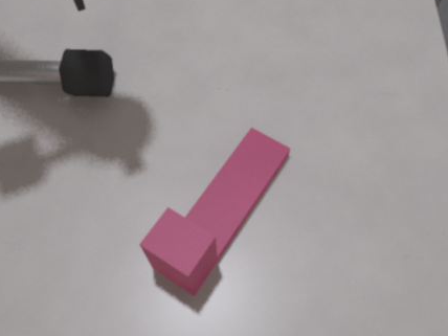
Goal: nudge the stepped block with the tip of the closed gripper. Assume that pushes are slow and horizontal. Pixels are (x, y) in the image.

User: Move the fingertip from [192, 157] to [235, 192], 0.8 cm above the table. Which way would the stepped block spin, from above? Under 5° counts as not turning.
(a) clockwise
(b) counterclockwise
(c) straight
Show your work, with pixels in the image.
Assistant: In the image, it goes mostly right.
The center of mass is at [206, 224]. Projected to the push's height, it's at [207, 229].
The push's line passes above the center of mass.
Pushing right, above the center of mass, turns it clockwise.
Answer: a
